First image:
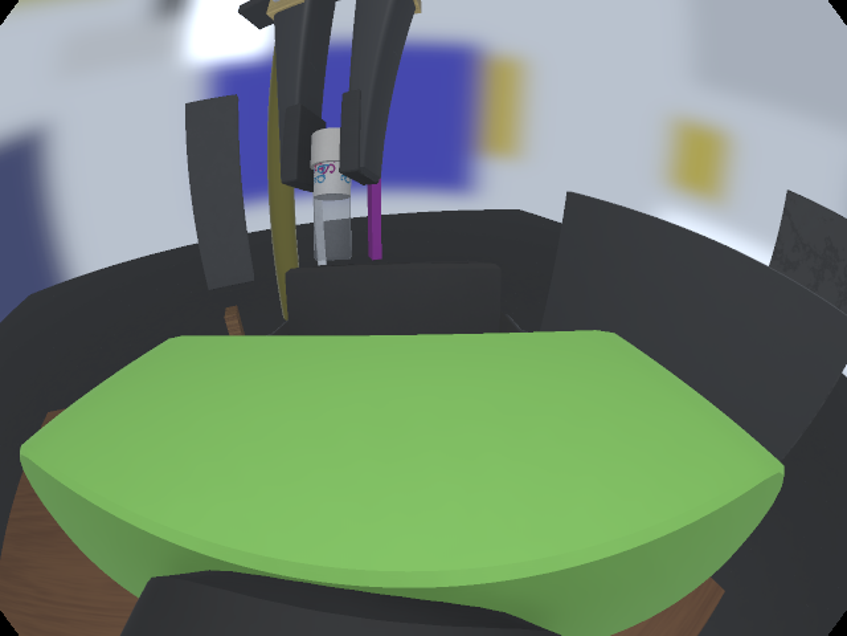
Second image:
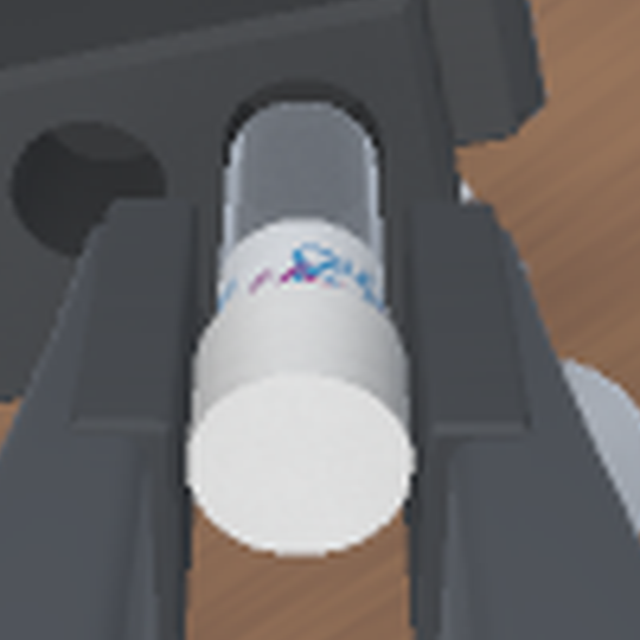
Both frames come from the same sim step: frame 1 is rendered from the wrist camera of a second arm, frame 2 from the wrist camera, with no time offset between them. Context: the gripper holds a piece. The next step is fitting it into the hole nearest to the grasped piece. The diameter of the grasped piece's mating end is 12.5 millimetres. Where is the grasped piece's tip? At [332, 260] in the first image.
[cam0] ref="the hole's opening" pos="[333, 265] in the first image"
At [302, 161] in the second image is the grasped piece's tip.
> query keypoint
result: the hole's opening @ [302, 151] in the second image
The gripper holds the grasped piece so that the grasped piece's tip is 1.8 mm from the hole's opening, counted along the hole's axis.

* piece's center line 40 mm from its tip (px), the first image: [333, 144]
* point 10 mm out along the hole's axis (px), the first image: [332, 235]
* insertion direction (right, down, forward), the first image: [0.01, 0.98, 0.19]
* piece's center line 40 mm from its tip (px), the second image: [300, 439]
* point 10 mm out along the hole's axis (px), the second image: [302, 208]
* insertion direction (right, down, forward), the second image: [0.01, -0.54, 0.84]
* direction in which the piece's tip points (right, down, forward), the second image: [0.01, -0.54, 0.84]
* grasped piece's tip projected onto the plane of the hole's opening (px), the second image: [302, 151]
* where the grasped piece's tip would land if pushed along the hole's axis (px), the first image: [333, 265]
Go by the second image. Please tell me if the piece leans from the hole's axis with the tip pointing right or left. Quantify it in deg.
0.0°
